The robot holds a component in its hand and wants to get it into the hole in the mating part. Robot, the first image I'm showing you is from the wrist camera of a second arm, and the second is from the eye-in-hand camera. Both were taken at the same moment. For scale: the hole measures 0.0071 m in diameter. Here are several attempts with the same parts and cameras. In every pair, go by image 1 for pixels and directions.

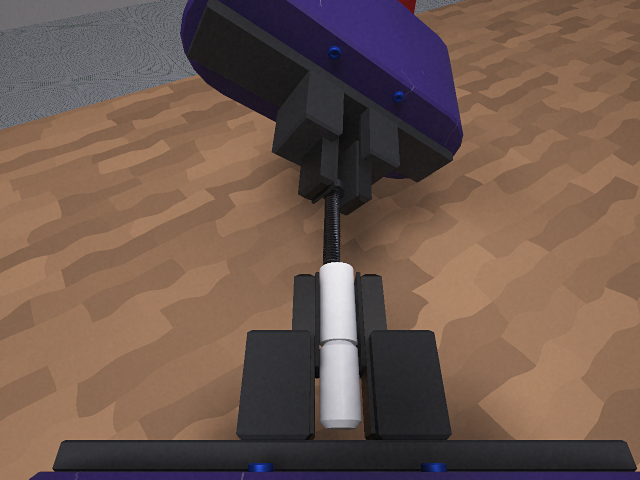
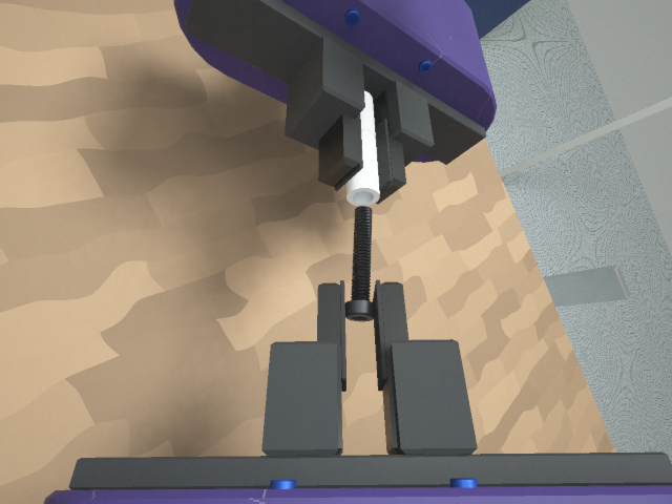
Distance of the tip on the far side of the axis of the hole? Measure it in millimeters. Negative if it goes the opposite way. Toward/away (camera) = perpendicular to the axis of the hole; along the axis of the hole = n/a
1.9

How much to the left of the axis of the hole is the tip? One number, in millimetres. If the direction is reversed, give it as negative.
1.6

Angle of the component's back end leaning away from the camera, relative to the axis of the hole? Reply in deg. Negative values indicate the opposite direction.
4
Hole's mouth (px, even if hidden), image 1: (336, 270)
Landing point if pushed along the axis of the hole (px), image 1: (331, 273)
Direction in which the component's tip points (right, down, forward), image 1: [-0.03, 0.80, -0.59]
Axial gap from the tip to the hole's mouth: 3.2 mm

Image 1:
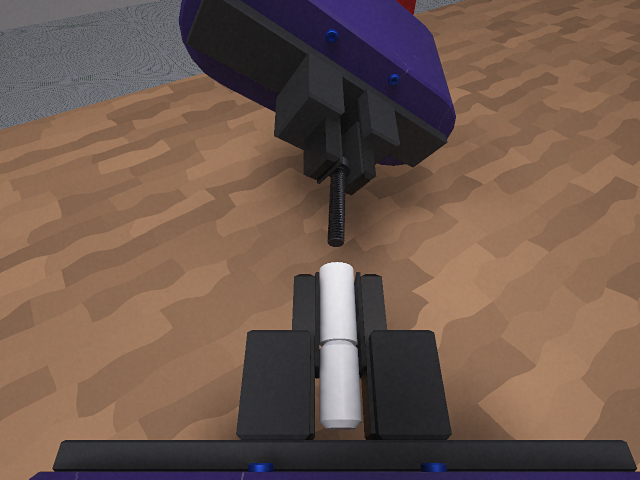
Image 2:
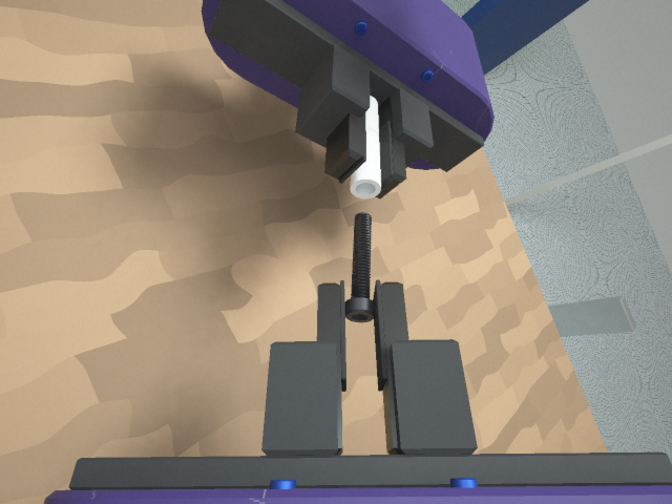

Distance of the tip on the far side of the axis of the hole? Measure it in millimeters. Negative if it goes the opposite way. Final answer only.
1.5

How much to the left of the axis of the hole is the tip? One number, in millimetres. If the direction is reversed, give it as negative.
0.0

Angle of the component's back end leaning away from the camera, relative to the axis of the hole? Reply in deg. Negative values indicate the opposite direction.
-1
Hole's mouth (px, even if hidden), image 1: (336, 270)
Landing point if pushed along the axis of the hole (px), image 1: (336, 272)
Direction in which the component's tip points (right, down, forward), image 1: [-0.05, 0.85, -0.52]
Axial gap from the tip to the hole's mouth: 11.3 mm

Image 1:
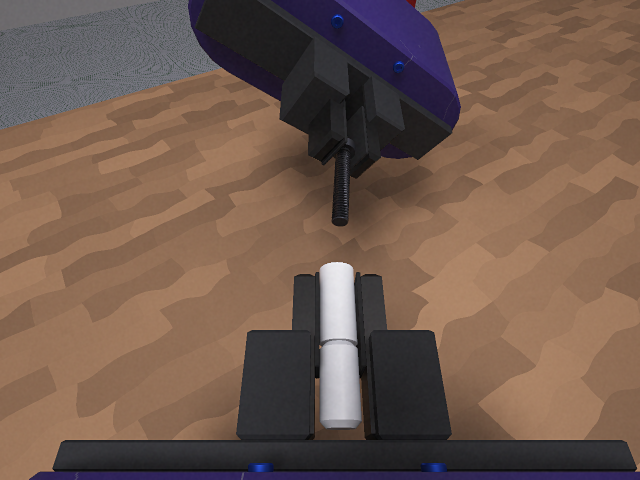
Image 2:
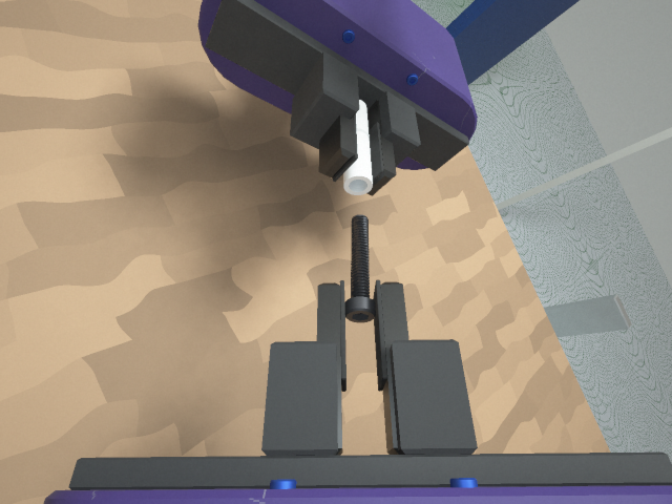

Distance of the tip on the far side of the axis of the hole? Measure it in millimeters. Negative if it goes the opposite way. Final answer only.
-1.9

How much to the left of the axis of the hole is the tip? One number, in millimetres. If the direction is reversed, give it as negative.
-1.7

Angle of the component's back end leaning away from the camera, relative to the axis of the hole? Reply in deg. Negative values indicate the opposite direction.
-1
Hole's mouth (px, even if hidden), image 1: (336, 270)
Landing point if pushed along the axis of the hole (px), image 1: (341, 267)
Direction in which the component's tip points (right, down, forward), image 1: [-0.07, 0.86, -0.51]
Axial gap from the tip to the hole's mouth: 17.6 mm
